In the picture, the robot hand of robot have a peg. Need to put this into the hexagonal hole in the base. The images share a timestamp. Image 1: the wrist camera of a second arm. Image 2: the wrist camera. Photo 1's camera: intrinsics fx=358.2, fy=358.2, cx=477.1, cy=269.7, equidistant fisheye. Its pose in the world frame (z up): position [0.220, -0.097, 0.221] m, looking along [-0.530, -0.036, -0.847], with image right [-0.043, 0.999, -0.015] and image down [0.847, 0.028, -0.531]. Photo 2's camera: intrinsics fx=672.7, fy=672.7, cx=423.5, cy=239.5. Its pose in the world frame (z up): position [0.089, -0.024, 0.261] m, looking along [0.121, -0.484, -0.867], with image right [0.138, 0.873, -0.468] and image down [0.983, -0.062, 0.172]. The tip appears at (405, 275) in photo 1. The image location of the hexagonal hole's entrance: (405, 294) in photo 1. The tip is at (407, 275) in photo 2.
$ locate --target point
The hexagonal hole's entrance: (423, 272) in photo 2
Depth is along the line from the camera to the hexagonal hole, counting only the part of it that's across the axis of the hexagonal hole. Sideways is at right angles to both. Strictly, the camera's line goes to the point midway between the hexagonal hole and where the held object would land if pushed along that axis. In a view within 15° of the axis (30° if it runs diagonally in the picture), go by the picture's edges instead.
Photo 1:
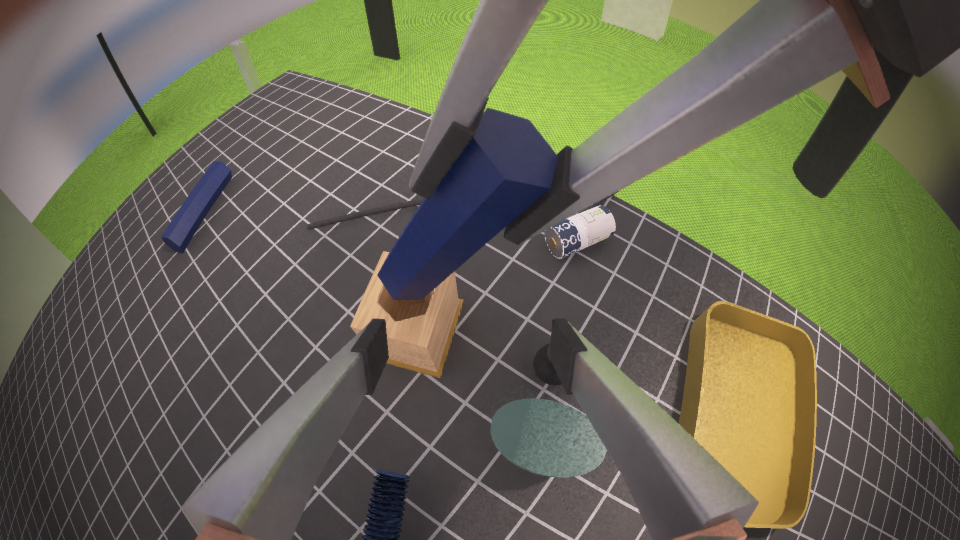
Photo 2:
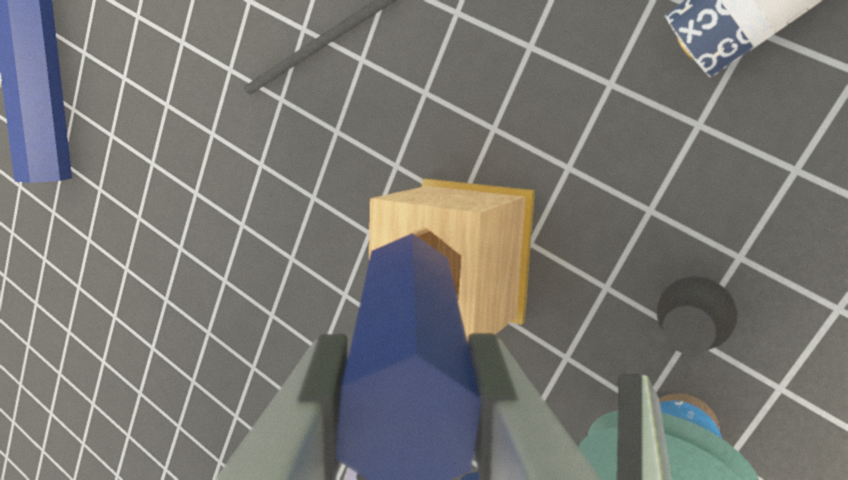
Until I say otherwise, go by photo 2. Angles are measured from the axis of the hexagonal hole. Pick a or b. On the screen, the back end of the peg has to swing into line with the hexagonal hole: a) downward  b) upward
b
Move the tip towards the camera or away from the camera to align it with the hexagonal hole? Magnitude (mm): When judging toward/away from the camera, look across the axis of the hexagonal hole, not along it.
Away, 3 mm
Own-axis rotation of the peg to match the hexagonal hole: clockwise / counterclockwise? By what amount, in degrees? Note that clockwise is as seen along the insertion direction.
Counterclockwise, 4 degrees
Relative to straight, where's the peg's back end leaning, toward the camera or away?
It's leaning toward the camera.
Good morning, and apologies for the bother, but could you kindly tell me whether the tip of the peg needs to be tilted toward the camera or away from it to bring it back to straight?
Toward
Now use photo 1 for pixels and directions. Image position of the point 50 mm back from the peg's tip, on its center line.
(442, 232)
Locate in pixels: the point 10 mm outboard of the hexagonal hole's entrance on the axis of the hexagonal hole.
(402, 285)
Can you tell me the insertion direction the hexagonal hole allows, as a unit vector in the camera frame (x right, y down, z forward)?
[0.02, 0.53, 0.85]
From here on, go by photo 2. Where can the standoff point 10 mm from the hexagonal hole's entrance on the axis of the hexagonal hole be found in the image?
(410, 278)
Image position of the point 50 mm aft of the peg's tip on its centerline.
(407, 326)
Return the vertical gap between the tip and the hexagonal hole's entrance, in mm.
17 mm
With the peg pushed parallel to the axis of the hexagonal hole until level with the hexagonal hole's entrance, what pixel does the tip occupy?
(429, 265)
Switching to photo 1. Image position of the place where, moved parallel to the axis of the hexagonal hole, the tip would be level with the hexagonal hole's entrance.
(411, 291)
